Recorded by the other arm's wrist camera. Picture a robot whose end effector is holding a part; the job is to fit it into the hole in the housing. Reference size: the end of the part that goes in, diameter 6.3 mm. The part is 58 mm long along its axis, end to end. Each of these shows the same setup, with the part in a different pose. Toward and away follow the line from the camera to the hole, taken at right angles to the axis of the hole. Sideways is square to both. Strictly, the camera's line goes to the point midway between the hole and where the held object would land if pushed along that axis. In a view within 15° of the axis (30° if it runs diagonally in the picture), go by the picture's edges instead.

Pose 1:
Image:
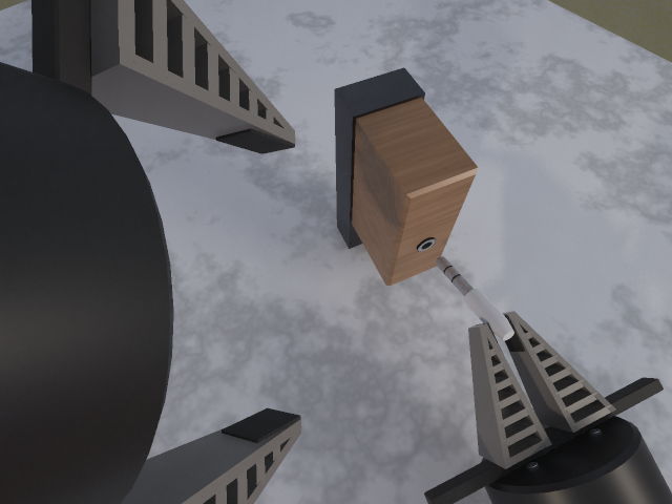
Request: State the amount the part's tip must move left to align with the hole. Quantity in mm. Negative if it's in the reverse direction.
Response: 1.6
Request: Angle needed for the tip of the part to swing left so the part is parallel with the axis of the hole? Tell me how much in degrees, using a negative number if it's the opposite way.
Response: -8
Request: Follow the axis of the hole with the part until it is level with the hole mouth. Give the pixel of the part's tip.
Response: [429, 244]

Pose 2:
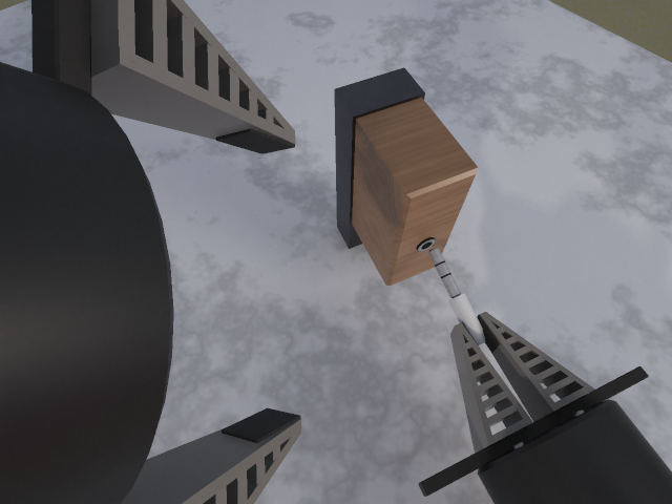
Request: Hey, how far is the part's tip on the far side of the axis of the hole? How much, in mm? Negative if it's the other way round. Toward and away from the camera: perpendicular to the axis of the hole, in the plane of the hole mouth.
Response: 0.9
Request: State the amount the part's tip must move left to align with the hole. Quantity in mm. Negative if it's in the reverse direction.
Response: 1.7
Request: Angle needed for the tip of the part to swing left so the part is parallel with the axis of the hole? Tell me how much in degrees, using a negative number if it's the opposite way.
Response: 6
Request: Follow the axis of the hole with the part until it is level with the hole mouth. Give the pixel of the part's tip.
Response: [429, 244]

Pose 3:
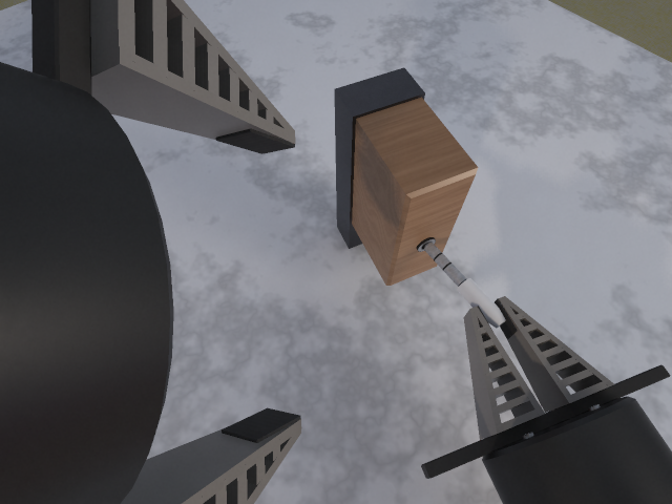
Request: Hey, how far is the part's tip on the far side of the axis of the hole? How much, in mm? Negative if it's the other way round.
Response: -1.3
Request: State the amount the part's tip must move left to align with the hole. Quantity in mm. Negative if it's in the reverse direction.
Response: 0.4
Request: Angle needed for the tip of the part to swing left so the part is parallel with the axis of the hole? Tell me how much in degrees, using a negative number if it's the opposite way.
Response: -10
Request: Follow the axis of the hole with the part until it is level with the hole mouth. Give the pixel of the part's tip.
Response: [426, 244]

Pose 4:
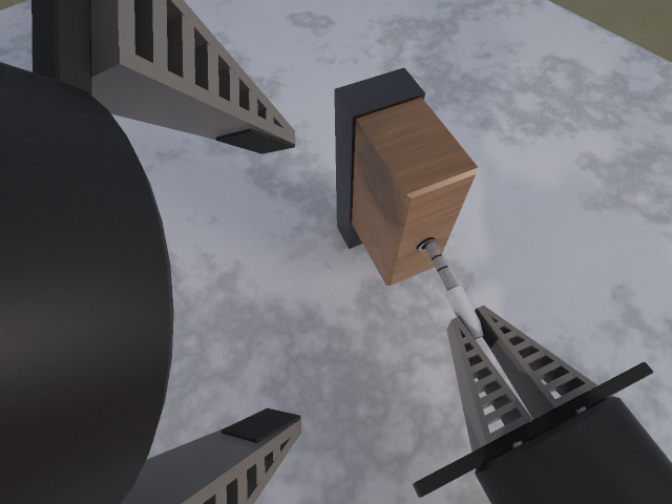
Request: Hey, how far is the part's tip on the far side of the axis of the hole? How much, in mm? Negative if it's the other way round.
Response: -0.6
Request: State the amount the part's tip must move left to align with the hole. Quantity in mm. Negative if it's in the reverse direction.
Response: 2.0
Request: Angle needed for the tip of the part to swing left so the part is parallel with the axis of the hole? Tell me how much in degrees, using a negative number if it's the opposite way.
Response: 6
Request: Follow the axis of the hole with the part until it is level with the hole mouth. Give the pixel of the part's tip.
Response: [429, 243]
